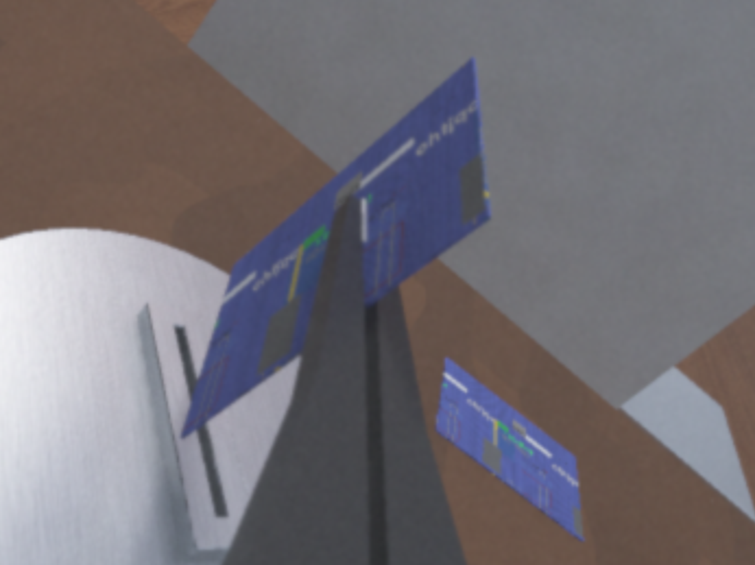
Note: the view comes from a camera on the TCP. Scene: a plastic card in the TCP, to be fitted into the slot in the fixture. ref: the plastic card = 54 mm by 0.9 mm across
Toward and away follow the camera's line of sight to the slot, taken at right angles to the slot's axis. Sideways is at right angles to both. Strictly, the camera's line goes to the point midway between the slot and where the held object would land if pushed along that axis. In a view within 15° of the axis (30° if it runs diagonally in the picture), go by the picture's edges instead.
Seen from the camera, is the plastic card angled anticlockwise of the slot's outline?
No

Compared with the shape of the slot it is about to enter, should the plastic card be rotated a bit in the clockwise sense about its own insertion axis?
No

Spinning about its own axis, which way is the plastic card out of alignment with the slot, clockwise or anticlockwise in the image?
It's out clockwise.

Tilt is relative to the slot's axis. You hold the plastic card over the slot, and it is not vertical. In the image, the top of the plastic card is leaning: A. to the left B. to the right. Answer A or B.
B

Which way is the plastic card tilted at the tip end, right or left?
Left

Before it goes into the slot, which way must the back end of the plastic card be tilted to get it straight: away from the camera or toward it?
The back end must be tilted 5° away from the camera.

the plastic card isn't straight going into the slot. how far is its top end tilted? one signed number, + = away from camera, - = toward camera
-5°

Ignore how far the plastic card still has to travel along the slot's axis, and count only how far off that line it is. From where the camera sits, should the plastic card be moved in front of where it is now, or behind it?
behind

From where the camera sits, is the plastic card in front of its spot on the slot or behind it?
in front

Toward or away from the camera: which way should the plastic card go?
Away from the camera

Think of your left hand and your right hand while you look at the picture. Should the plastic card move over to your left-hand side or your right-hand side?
It should move over to the right-hand side.

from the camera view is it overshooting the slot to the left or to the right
to the left
